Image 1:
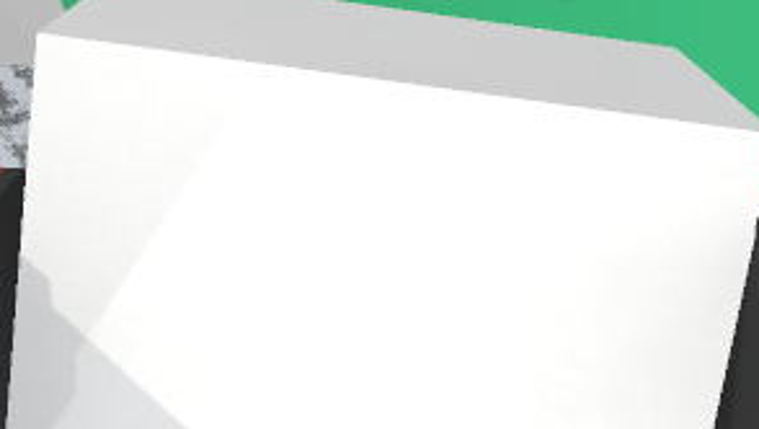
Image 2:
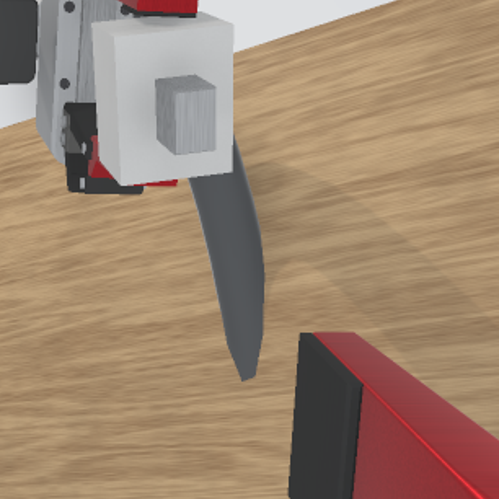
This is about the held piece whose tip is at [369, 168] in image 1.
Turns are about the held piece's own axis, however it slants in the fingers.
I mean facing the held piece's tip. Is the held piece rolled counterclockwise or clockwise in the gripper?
counterclockwise

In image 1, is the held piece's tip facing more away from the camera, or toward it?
away
